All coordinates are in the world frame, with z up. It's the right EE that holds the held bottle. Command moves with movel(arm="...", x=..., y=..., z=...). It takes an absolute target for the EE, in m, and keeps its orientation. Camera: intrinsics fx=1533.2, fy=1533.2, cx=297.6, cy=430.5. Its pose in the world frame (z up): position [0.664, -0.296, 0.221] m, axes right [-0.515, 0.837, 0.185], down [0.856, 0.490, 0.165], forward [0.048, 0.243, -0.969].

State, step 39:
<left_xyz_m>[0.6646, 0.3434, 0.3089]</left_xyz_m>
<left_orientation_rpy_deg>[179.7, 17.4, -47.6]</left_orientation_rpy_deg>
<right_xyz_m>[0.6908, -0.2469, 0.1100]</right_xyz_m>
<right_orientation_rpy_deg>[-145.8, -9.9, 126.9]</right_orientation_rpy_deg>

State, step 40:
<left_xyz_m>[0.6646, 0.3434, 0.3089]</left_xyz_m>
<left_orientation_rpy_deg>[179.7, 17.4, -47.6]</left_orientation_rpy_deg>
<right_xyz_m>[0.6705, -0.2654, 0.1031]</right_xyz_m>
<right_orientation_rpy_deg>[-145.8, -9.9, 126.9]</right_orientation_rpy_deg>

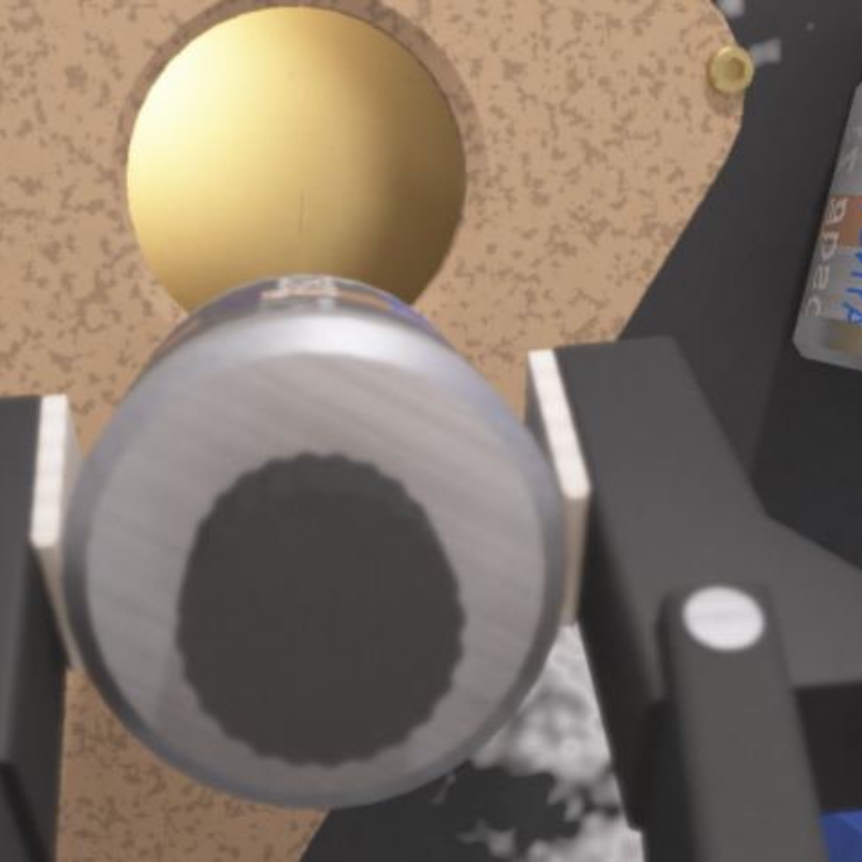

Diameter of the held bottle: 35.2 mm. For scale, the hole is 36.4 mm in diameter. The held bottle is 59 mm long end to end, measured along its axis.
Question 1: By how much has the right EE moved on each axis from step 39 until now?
[-0.0203, -0.0185, -0.0069]
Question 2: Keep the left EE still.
movel(arm="left", x=0.6646, y=0.3434, z=0.3089)
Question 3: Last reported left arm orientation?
[179.7, 17.4, -47.6]
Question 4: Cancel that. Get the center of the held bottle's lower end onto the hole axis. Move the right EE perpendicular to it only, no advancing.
movel(arm="right", x=0.6471, y=-0.2769, z=0.1031)
